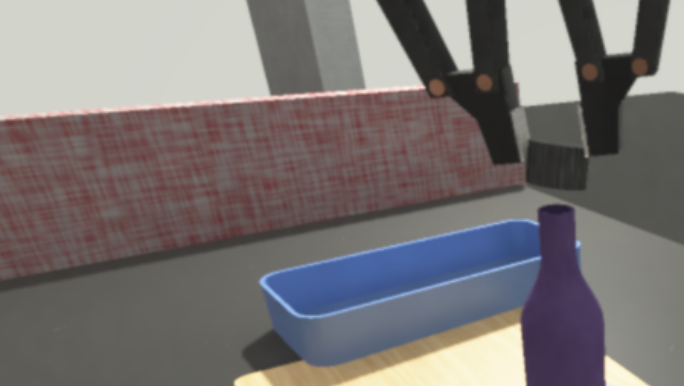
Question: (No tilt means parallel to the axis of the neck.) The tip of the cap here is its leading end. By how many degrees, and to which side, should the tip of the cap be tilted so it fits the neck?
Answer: 8° to the right
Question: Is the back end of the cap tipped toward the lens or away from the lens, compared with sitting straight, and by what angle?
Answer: Away from the lens, 8°
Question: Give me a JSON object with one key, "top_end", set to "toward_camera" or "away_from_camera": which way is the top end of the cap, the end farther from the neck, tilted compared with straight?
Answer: {"top_end": "away_from_camera"}
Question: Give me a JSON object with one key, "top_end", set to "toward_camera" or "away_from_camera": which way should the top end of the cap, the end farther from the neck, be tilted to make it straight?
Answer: {"top_end": "toward_camera"}
